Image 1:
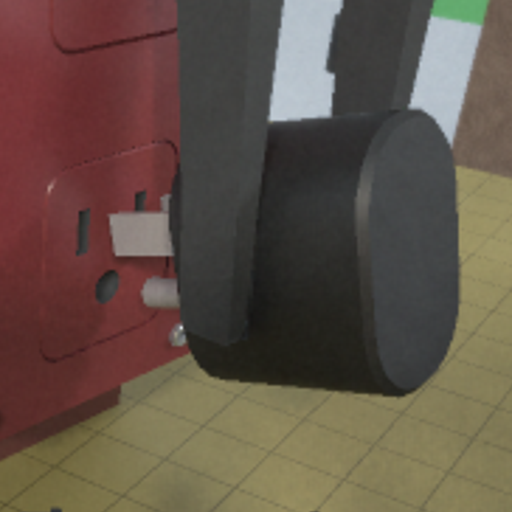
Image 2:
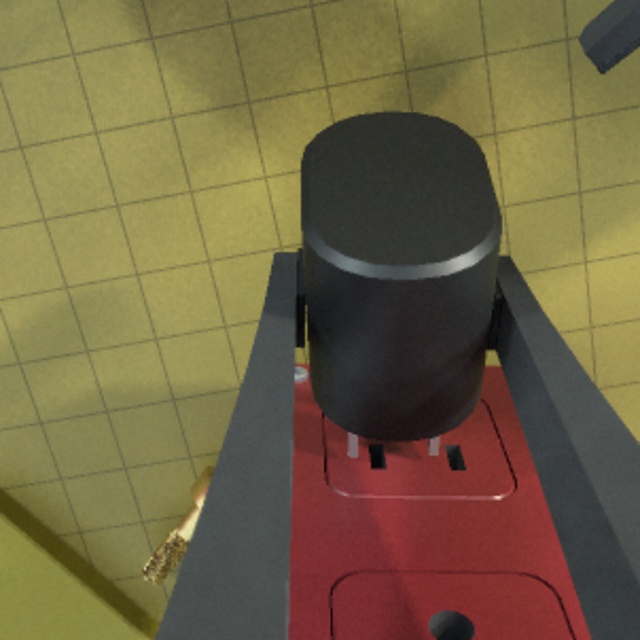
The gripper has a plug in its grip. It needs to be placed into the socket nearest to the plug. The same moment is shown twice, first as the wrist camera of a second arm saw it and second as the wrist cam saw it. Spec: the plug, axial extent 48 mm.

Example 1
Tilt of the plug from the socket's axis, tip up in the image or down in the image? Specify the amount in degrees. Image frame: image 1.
Down, 17°
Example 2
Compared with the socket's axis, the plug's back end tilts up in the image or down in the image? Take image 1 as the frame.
Up
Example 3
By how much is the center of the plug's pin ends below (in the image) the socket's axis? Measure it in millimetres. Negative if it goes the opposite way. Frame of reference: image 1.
-1.8
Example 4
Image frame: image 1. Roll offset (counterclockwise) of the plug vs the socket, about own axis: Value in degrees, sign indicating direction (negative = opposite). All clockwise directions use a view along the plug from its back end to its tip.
0
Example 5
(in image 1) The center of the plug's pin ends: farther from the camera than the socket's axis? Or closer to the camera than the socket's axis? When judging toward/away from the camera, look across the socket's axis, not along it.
Farther
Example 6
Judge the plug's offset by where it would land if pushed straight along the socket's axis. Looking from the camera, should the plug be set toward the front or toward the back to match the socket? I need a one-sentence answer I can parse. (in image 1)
It should be set toward the front.
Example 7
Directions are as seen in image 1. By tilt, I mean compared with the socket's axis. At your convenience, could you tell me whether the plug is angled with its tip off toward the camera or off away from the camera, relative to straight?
Away
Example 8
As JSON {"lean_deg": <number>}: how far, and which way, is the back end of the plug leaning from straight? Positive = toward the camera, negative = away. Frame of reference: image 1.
{"lean_deg": 7}
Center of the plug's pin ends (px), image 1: (144, 256)
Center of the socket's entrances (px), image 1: (109, 253)
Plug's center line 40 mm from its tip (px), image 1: (363, 257)
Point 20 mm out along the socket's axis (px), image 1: (202, 296)
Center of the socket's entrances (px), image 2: (412, 439)
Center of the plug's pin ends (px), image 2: (389, 417)
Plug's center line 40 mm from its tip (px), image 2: (395, 228)
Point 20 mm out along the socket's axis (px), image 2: (420, 332)
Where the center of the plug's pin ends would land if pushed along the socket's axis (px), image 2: (388, 438)
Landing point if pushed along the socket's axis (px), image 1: (126, 248)
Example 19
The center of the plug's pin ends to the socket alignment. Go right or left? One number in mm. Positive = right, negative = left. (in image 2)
4.0
